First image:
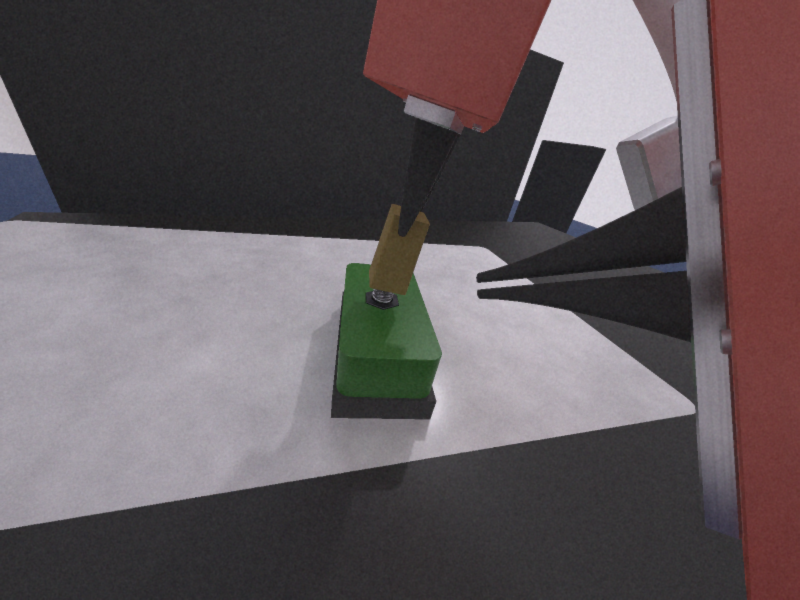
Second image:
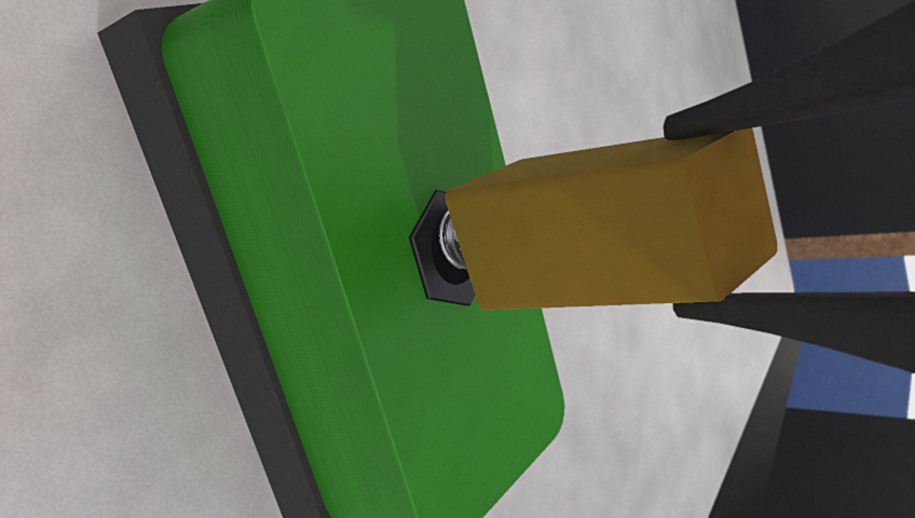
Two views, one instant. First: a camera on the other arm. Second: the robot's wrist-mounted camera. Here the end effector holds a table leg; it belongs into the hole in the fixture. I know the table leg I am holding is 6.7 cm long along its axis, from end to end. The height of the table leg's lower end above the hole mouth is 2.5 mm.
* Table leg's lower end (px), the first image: [381, 297]
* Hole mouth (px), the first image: [382, 298]
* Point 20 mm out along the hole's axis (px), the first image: [385, 275]
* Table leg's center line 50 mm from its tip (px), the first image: [401, 237]
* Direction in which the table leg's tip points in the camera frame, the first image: [-0.29, 0.79, 0.54]
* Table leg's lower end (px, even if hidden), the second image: [462, 236]
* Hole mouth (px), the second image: [455, 248]
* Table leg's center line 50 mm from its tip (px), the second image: [644, 218]
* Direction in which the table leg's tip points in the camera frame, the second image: [-0.65, 0.04, 0.76]
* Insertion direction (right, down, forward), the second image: [-0.76, 0.04, 0.65]
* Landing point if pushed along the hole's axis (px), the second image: [454, 237]
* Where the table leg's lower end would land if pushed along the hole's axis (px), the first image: [381, 299]

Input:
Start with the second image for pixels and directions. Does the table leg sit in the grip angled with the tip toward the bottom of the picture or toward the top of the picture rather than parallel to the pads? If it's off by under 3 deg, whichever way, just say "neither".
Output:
neither

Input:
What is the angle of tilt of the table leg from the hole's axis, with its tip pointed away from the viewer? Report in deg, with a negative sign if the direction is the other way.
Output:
+9

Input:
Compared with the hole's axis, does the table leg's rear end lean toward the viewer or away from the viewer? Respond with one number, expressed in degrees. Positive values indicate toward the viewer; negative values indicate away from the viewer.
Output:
+9
